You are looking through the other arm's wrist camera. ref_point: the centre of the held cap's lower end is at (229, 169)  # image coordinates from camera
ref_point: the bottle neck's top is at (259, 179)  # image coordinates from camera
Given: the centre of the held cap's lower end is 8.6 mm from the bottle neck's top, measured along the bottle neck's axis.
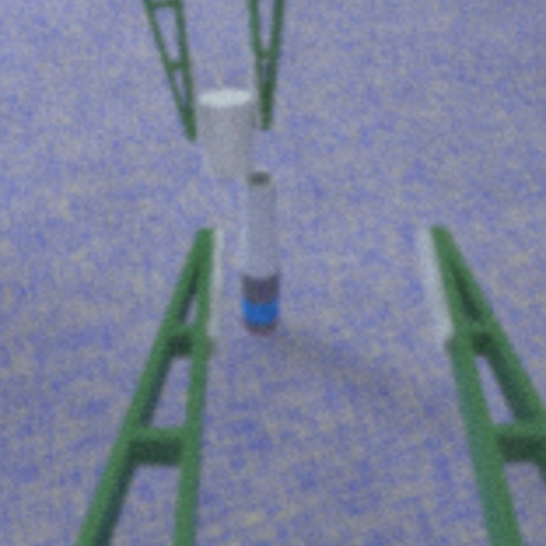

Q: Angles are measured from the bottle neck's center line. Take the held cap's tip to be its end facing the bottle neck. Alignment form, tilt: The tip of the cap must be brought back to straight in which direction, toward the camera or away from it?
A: The tip must be brought back 15° away from the camera.

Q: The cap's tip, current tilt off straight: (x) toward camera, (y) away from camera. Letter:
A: x

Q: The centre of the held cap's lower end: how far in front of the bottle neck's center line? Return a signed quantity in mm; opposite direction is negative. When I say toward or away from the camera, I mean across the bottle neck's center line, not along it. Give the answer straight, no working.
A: 5

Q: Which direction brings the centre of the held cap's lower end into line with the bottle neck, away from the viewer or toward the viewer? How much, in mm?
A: Away, 5 mm

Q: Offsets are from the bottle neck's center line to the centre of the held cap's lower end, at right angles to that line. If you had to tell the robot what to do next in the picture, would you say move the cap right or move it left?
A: I'd say move it right.

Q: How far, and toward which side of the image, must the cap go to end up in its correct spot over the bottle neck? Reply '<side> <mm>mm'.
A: right 11mm

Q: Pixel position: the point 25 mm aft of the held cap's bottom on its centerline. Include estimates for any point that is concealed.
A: (224, 103)

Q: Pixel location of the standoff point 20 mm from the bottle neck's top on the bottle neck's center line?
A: (259, 135)

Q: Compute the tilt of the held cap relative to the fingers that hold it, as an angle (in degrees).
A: 2°

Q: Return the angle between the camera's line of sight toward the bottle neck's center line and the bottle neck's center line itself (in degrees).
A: 51°

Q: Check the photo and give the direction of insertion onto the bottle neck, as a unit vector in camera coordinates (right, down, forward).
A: [-0.02, 0.78, 0.63]

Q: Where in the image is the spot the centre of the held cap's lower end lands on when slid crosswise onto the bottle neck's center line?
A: (259, 160)

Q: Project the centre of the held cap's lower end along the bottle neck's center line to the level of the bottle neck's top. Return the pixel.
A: (230, 188)

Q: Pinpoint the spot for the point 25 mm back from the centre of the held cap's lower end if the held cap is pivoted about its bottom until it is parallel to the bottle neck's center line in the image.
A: (227, 111)
